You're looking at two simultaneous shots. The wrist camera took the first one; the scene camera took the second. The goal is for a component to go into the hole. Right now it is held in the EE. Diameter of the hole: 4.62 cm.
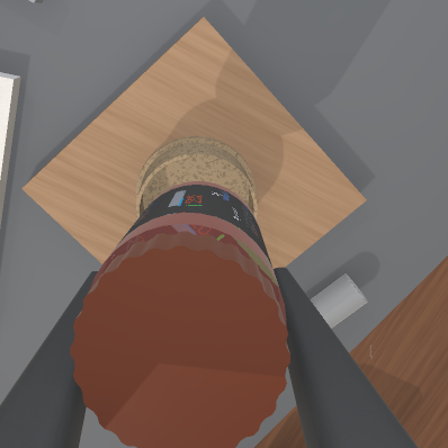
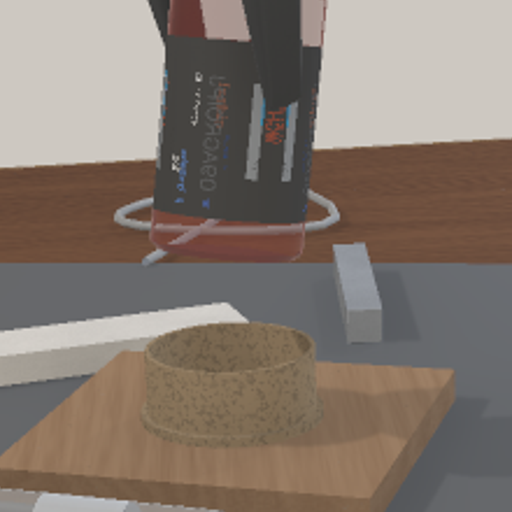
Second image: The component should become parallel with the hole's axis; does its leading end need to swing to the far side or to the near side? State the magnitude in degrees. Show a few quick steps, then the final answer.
If it were straight, the component would be seen about 75° from end-on
It's seen about 84° from end-on
Its rear end leans 84 - 75 = 9° to the far side, so its leading end points to the near side
Answer: 9 degrees to the far side

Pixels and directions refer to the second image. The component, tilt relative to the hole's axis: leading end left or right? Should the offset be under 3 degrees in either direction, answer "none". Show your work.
Leading end at [225, 252]
50 mm back along its center line: [241, 74]
If it were straight, that would be at [218, 76]
The difference has a component of 23.6 px right
At about 3.63 px/mm, that's 23.6 / 3.63 = 6.5 mm
Its rear end leans asin(6.5 / 50) = 7° that way, so its leading end points left
Answer: left
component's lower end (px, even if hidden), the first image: [198, 241]
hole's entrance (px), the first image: [196, 212]
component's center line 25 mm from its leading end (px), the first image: [195, 261]
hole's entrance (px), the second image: [229, 346]
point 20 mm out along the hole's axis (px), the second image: [226, 279]
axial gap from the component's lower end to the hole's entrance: 27.8 mm
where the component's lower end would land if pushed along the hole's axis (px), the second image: [229, 346]
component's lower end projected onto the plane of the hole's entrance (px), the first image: [196, 212]
